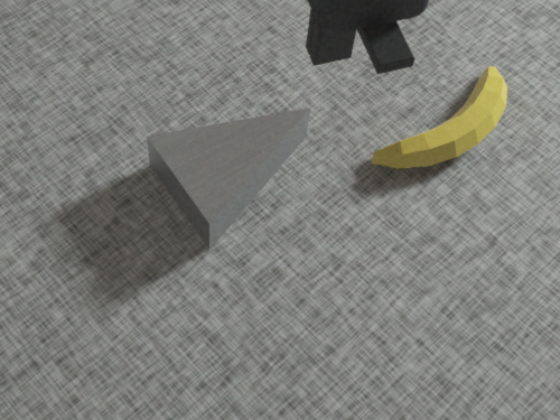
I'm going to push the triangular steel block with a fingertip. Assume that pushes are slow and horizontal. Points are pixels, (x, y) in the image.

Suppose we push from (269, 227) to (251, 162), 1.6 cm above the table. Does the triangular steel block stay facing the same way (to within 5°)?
No.
